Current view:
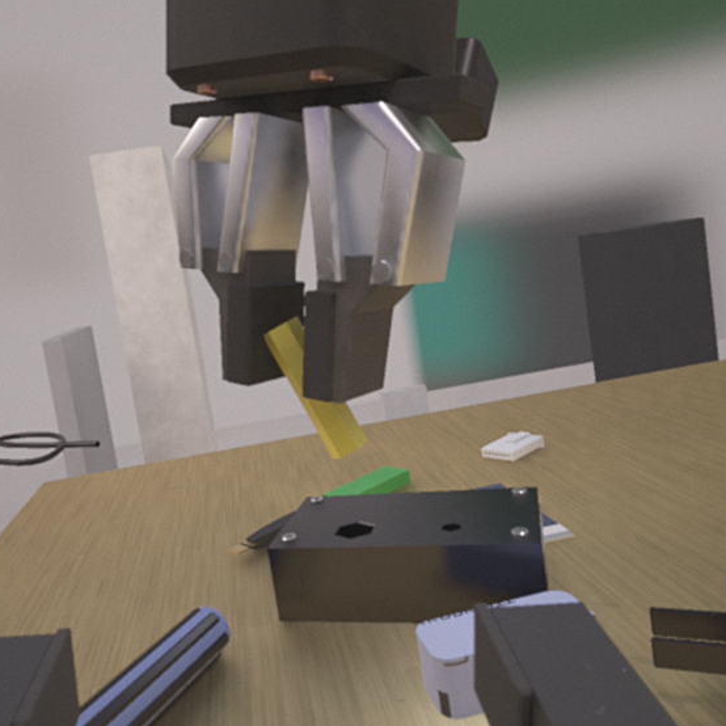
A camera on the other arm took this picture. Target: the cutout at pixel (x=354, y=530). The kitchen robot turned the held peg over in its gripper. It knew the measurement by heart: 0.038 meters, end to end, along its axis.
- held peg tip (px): (350, 449)
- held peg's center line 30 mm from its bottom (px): (295, 353)
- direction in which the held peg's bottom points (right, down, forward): [0.50, 0.87, -0.01]
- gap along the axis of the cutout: 31 mm
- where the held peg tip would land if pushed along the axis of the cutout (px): (367, 557)
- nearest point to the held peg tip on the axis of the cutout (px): (339, 431)

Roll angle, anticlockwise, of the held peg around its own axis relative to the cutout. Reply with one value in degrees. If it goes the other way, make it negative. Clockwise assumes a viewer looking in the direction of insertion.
-18

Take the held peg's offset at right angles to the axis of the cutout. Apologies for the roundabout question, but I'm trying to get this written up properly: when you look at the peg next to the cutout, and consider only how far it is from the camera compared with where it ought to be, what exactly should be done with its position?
Move it farther from the camera

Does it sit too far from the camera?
No.

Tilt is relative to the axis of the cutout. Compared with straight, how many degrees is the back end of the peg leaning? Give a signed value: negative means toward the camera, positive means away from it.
+5°

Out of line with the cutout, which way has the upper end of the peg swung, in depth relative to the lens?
Away from the lens

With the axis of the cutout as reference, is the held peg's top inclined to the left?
yes

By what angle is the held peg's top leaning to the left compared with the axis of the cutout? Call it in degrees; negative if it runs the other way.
21
